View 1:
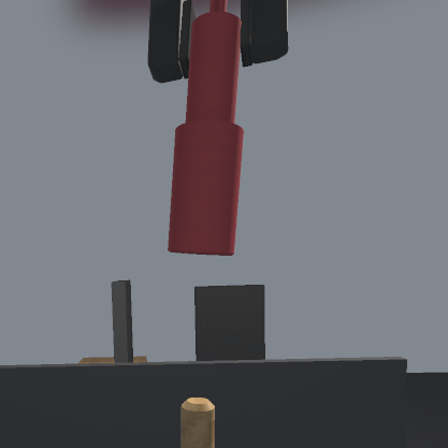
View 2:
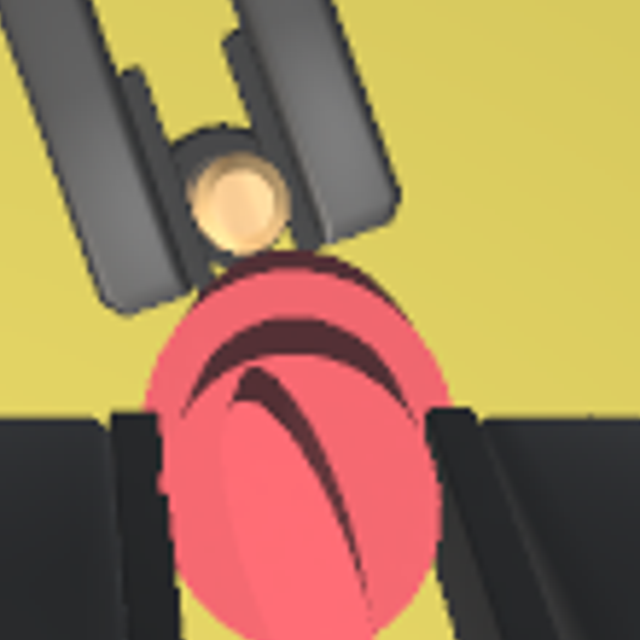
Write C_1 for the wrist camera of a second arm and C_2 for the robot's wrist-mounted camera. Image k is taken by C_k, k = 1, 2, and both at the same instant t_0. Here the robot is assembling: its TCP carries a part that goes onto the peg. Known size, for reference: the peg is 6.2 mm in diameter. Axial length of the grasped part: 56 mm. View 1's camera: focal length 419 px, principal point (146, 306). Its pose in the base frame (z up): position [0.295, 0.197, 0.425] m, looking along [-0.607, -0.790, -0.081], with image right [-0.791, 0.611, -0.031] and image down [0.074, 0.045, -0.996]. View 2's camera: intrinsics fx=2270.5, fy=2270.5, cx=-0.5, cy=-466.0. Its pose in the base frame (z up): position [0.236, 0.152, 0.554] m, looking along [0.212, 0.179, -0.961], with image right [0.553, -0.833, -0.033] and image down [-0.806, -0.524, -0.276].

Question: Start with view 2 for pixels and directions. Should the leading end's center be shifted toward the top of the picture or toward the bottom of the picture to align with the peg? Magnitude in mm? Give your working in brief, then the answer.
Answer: Leading end at (297, 381), peg at (242, 203)
Gap along the axis ≈ 27.4 mm
Pushed straight on, it lands at (270, 340)
Its miss has a component of 137.2 px toward the bottom of the picture
Scale that way ≈ 16.41 px/mm
Offset = 137.2 / 16.41 = 8.4 mm
Answer: 8.4 mm up

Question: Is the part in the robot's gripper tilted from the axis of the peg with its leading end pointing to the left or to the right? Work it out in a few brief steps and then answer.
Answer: Leading end at (297, 381)
50 mm back along its center line: (299, 535)
If it were straight, that would be at (400, 534)
The difference has a component of 101.0 px to the left
At about 32.72 px/mm, that's 101.0 / 32.72 = 3.1 mm
Its tail end leans asin(3.1 / 50) = 4° that way, so its leading end points to the right
Answer: right
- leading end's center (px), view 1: (200, 253)
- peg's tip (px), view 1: (197, 400)
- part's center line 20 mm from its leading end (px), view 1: (207, 150)
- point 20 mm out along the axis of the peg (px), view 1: (199, 292)
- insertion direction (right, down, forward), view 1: [0.00, 1.00, 0.08]
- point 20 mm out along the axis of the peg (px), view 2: (256, 210)
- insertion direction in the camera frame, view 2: [0.06, 0.26, 0.96]
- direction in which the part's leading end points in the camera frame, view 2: [0.12, 0.26, 0.96]
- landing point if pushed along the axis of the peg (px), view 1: (199, 388)
